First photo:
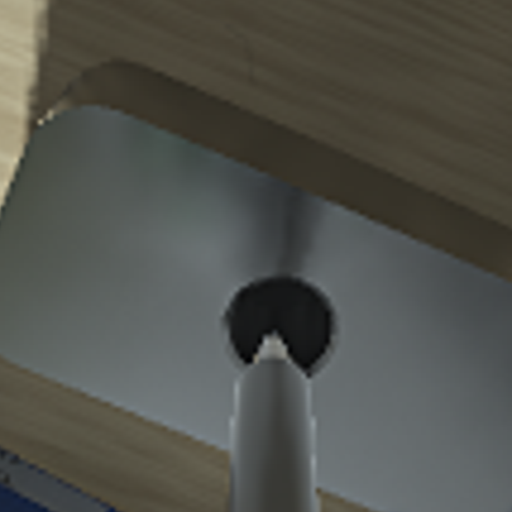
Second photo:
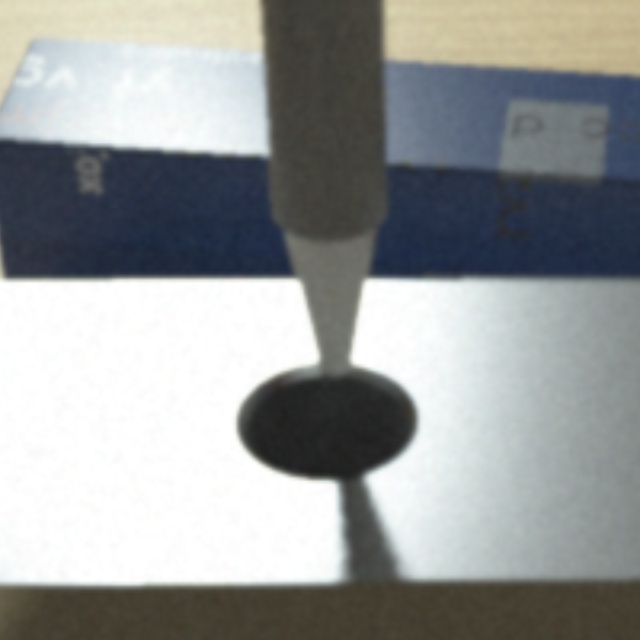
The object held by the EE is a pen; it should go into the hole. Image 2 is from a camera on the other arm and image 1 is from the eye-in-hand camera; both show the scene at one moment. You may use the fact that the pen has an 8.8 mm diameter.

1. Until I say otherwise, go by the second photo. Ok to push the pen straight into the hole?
Yes. It's lined up and straight, so guide it straight in.
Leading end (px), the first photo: [272, 332]
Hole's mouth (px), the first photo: [280, 331]
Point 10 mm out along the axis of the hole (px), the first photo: [280, 358]
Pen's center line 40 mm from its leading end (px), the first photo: [272, 463]
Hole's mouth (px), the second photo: [326, 419]
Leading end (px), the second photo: [337, 414]
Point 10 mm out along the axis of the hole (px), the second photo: [322, 323]
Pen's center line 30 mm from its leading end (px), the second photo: [326, 100]
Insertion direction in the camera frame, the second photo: [-0.01, 0.77, 0.64]
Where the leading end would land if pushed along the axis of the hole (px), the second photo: [337, 415]
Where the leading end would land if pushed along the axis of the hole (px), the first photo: [272, 331]
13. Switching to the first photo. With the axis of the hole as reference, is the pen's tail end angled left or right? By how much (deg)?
0 degrees
